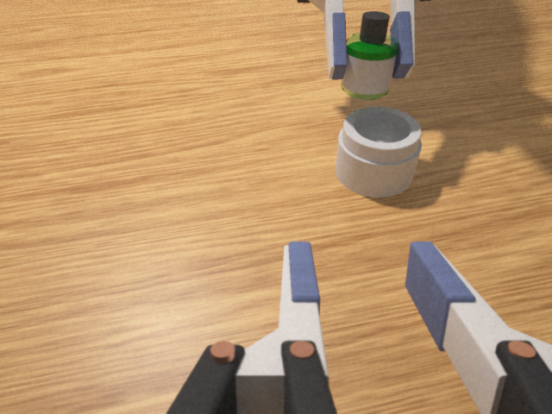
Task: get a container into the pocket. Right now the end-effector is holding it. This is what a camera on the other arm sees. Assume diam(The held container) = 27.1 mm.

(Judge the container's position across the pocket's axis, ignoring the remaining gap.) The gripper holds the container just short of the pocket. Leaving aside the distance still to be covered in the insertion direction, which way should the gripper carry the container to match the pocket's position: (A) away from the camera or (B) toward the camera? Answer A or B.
B
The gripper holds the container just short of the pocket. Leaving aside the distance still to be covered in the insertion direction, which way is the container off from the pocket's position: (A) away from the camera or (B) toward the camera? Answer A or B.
A
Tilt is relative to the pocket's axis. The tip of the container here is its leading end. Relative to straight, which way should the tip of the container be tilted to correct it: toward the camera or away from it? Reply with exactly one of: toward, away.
away
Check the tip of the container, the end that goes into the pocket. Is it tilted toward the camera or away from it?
Toward the camera
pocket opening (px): (382, 126)
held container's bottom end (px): (364, 90)
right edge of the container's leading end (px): (385, 92)
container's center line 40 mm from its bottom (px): (375, 16)
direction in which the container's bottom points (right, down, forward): [0.00, 0.74, 0.67]
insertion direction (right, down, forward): [0.02, 0.72, 0.70]
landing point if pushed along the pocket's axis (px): (361, 108)
